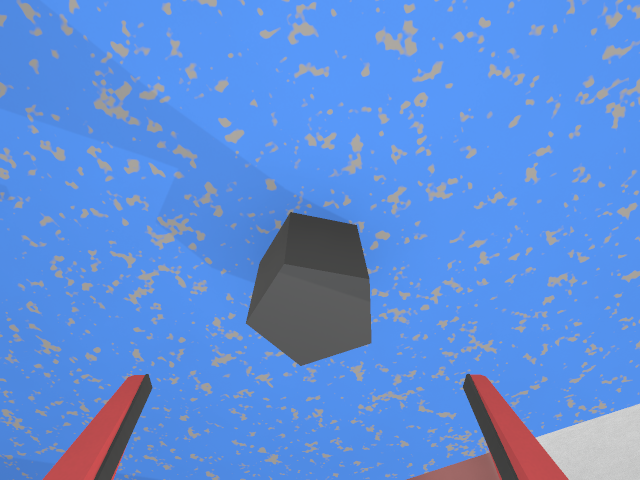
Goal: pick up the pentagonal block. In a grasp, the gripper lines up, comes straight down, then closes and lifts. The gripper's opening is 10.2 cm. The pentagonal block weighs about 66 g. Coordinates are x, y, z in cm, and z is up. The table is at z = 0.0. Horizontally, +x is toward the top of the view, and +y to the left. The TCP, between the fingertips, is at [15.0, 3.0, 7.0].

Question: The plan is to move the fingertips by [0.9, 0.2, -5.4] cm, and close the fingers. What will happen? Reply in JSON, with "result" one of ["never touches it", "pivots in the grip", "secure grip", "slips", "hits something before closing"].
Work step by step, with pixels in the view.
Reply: Open fingertips: [189, 266] and [421, 268]
Their height above the table: 1.6 cm
Way in: clear.
The fingers overlap it by 2.8 cm from their tips.
Width at the pads: 4.6 cm
Once gripped, the pads press on it about 20° from head-on.
Weight: about 66 g
Center of mass: [314, 284], 0.5 cm horizontally from the middle of where it's gripped
The pads can hold that.
Answer: {"result": "secure grip"}
